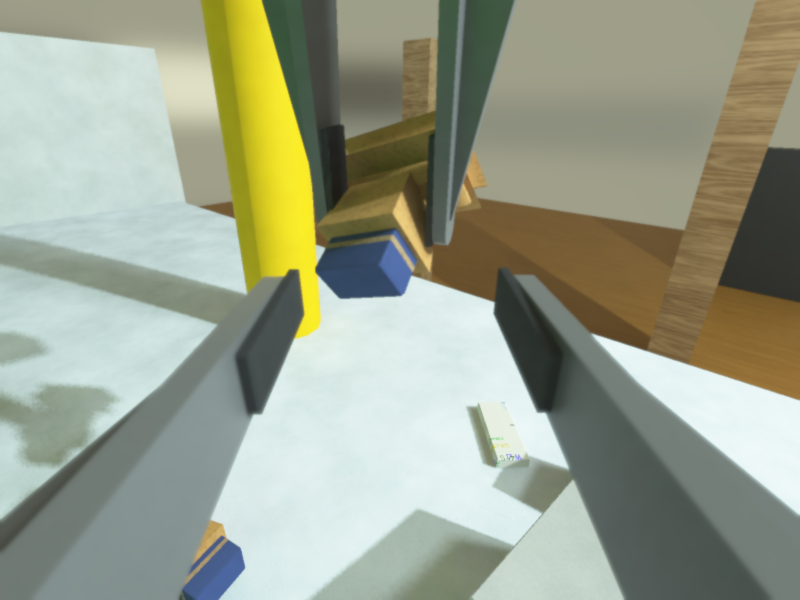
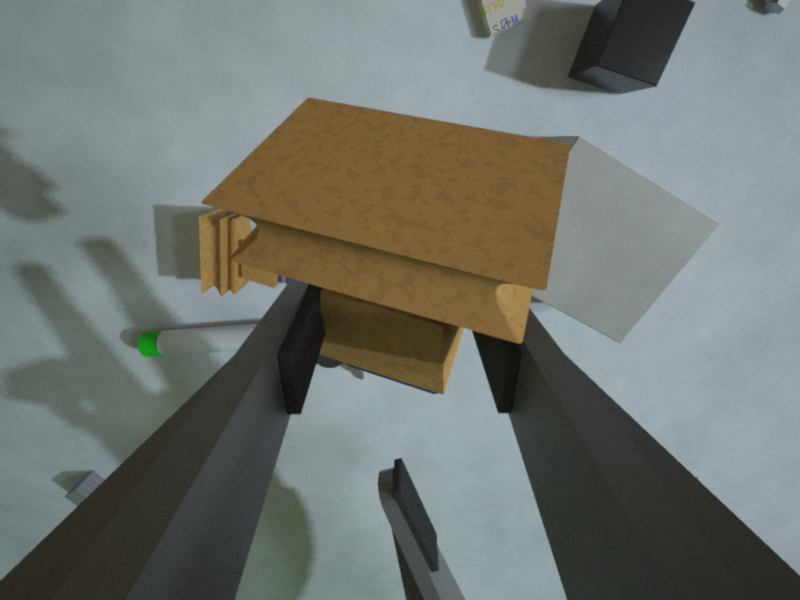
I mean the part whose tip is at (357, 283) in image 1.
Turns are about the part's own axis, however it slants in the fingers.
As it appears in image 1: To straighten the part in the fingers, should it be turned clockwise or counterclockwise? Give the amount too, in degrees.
Clockwise, 20°
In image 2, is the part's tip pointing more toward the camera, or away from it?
Away
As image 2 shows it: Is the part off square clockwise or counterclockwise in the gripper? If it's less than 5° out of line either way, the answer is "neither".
Clockwise
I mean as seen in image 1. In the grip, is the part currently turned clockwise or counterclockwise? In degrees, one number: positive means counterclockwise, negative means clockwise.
20
